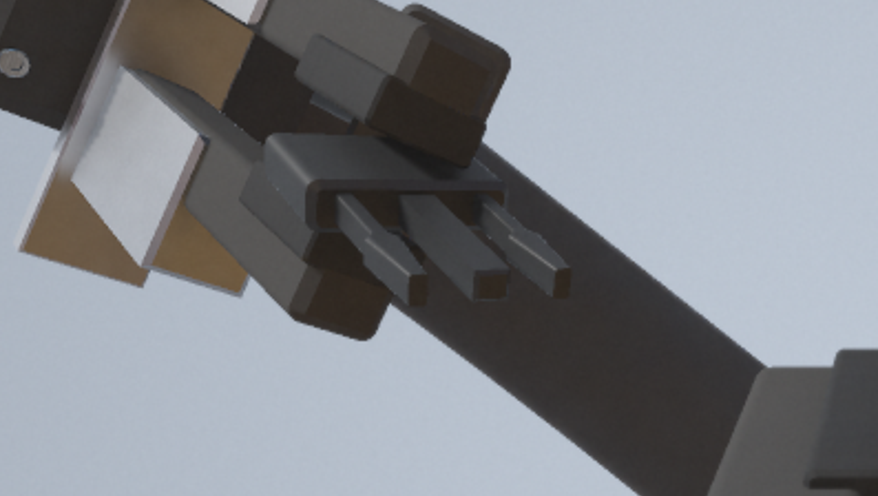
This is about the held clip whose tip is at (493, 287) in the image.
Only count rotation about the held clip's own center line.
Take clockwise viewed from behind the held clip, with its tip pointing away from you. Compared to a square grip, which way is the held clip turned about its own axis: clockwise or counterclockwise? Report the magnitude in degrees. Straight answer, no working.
23.6 degrees clockwise
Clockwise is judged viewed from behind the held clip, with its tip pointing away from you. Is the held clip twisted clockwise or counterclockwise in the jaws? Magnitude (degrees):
23.6 degrees clockwise
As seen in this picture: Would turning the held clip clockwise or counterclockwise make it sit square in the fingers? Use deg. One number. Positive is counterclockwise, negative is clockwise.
-23.6
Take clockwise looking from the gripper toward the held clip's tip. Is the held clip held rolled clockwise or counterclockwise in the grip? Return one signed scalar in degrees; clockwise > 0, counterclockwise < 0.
23.6
